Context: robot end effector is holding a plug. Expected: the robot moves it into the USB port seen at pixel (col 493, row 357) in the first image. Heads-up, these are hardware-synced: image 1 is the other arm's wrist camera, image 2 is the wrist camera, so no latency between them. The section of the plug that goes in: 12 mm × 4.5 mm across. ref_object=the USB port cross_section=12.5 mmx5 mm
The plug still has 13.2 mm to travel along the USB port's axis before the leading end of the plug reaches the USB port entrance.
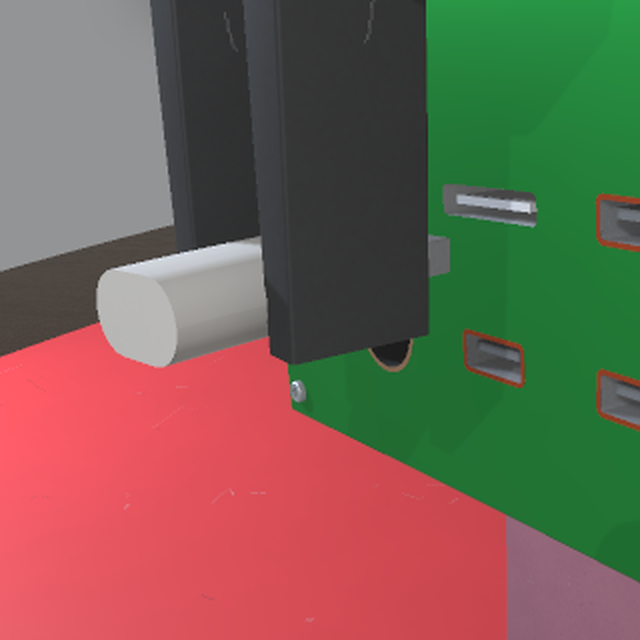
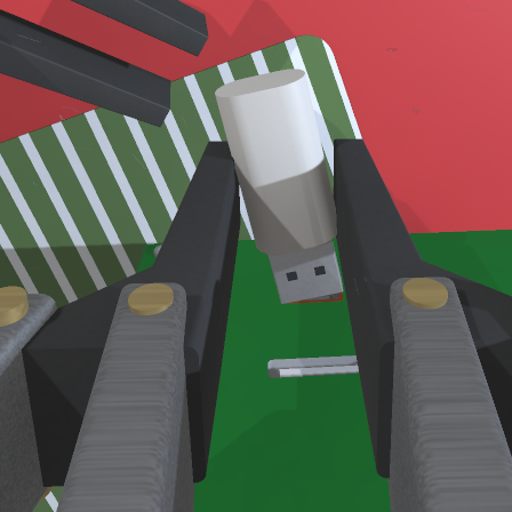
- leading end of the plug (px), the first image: [416, 249]
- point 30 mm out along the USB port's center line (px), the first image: [309, 402]
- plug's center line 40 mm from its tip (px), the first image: [157, 311]
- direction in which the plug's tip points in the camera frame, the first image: [0.73, -0.34, 0.59]
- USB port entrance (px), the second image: [311, 293]
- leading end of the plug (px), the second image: [311, 291]
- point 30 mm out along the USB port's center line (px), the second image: [311, 171]
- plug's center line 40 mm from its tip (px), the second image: [263, 97]
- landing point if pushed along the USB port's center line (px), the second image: [311, 349]
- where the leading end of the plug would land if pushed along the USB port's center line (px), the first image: [495, 237]
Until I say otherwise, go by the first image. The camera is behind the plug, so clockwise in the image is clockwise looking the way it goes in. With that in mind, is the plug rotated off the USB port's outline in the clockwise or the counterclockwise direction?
It's rotated off in the clockwise direction.
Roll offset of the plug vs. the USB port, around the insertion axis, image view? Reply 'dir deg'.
cw 2
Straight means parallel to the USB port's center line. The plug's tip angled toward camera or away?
away
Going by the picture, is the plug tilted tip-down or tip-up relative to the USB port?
tip-up
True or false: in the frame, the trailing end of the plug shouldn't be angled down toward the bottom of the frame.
True
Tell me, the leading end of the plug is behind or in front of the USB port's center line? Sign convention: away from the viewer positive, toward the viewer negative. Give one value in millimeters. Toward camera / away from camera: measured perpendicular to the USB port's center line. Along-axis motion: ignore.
-6
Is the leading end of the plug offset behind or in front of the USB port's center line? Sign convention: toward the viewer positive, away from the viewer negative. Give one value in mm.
6
